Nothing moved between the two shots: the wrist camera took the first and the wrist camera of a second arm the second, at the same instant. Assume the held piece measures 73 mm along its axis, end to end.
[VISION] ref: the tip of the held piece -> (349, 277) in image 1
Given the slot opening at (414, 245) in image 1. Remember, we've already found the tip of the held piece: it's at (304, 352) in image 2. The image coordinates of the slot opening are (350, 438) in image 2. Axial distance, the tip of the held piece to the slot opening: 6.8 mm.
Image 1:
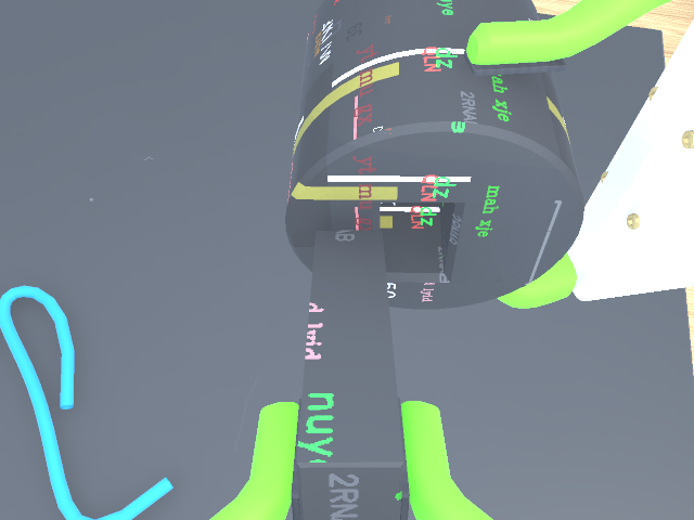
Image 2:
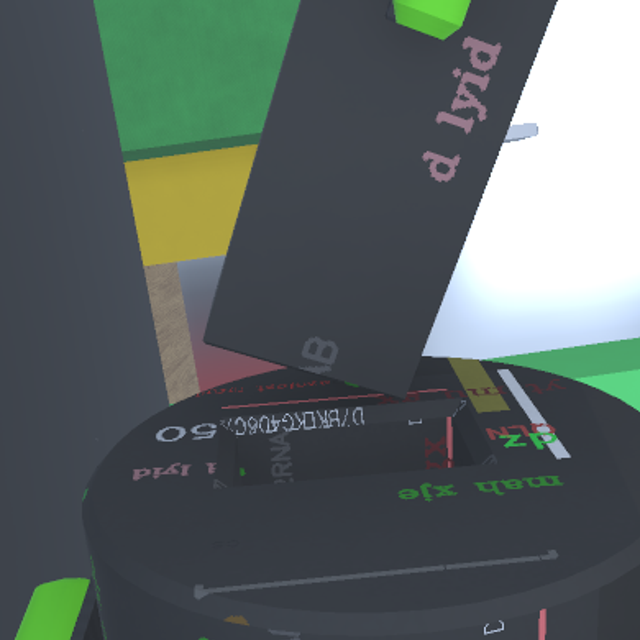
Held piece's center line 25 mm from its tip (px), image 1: (349, 337)
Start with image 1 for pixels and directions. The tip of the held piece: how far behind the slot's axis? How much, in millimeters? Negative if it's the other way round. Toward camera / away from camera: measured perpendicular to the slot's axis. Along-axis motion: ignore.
4.8
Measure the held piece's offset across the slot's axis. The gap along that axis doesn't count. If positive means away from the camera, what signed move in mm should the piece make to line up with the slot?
-4.8 mm
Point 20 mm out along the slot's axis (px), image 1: (416, 310)
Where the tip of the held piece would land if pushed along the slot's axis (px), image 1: (350, 256)
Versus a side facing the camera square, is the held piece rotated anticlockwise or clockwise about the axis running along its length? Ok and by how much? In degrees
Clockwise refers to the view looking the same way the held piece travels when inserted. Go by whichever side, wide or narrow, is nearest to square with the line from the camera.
0°
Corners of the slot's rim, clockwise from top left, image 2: (235, 422), (452, 403), (479, 457), (230, 480)
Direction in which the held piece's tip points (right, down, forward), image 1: [0.00, -0.54, 0.84]
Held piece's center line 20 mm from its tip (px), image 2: (346, 225)
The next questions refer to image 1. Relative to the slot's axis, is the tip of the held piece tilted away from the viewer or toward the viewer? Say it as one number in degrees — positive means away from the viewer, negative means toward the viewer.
21
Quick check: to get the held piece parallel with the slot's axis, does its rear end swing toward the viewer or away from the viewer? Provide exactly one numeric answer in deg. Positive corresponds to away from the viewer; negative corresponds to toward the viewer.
21
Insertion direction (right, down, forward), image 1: [0.03, -0.81, 0.58]
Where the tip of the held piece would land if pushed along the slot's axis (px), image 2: (307, 395)
